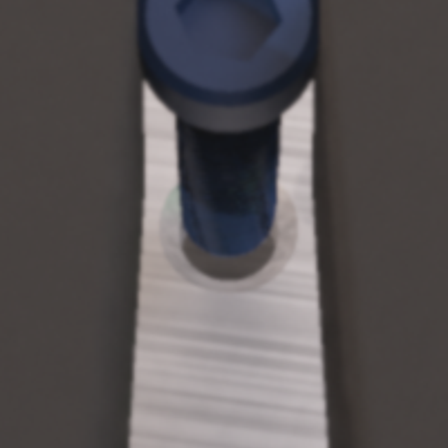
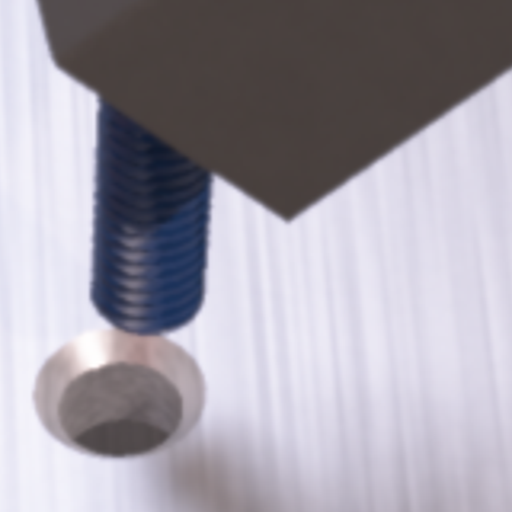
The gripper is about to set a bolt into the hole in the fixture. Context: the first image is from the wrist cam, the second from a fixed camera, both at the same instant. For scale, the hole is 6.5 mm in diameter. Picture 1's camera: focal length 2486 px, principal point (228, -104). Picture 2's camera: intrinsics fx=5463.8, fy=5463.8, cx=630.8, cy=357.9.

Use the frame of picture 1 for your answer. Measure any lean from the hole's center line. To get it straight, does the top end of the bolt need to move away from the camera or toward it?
Away
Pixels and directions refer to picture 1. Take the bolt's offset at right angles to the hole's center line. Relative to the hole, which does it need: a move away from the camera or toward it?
away
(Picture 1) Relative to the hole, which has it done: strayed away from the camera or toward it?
toward
